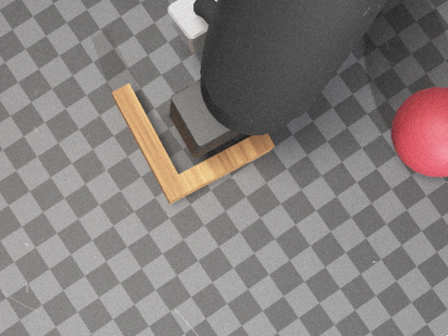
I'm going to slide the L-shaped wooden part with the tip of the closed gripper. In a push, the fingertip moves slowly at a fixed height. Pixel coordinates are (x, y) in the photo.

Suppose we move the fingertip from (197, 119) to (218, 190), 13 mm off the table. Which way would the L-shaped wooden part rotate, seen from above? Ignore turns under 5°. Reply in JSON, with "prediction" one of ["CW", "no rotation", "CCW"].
{"prediction": "CW"}
